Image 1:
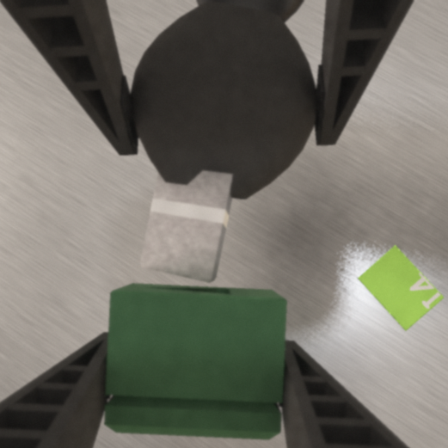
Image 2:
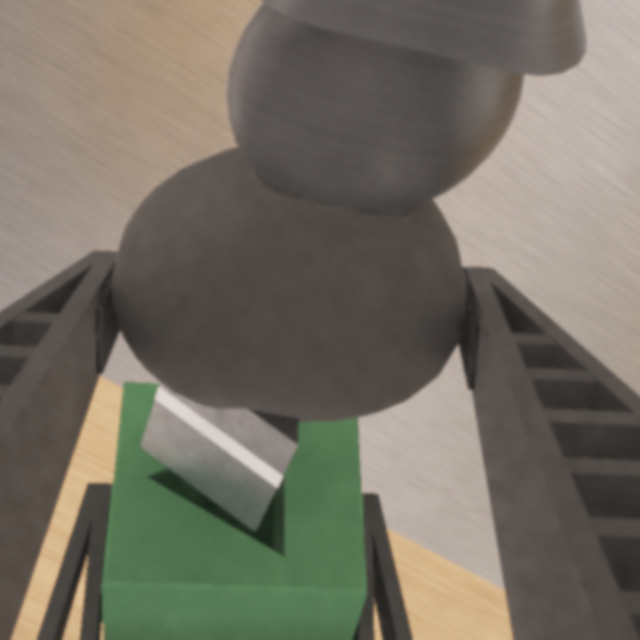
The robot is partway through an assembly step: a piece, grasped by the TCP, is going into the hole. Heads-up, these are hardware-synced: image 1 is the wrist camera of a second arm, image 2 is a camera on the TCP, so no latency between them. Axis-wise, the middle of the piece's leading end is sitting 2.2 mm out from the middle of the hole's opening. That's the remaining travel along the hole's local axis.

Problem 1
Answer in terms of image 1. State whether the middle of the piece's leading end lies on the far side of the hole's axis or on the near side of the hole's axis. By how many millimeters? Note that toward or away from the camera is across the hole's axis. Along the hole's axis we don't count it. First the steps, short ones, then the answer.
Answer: Image 1: tip at (188, 276), hole at (200, 289)
Image 2: tip at (219, 462), hole at (238, 480)
Let g be the gap along the axis, d the offset away from image 1's camera, and s the offset to the right in image 1
s ≈ -2.4 mm
In image 1 it looks 2.3 mm out along the axis: 1.0 g + 0.06 d = 2.3
In image 2 it looks 1.7 mm out along the axis: 0.49 g + 0.87 d + 0.11 s = 1.7
Solving: g = 2.2 mm, d = 1.0 mm
Final answer: 1.0 mm to the far side
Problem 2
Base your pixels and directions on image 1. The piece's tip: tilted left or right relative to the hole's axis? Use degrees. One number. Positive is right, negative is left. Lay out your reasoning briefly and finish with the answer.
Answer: Tip at (188, 276)
30 mm back along its center line: (220, 118)
If it were straight, that would be at (195, 115)
The difference has a component of 24.8 px right
At about 5.38 px/mm, that's 24.8 / 5.38 = 4.6 mm
Its rear end leans asin(4.6 / 30) = 9° that way, so its tip points left
Final answer: -9
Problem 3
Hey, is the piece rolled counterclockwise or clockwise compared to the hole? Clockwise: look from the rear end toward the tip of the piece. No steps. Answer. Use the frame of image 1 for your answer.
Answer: Clockwise
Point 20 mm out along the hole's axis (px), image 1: (205, 181)
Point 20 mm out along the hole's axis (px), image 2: (251, 385)
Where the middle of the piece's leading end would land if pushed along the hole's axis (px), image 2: (218, 472)
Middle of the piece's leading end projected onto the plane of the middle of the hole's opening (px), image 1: (187, 288)
